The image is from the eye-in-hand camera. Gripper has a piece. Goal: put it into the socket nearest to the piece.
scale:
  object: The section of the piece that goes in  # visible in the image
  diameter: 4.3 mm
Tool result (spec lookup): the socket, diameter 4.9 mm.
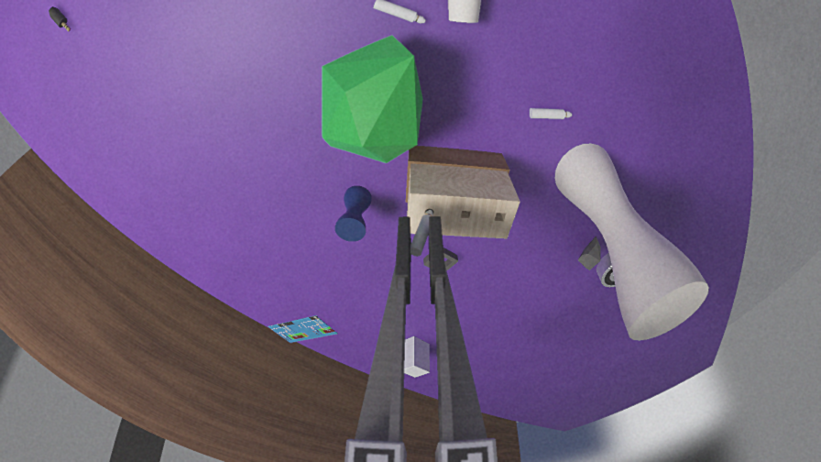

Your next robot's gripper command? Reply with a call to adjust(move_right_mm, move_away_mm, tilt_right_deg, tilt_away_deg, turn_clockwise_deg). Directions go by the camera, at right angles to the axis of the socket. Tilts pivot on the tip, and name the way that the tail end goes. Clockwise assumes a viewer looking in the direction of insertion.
adjust(-0.6, 3.3, 16, -4, 0)
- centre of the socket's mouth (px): (429, 212)
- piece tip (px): (430, 211)
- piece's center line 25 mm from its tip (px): (417, 245)
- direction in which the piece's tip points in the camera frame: [0.29, -0.71, 0.65]
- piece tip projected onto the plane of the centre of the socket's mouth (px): (430, 207)
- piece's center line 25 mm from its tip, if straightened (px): (432, 243)
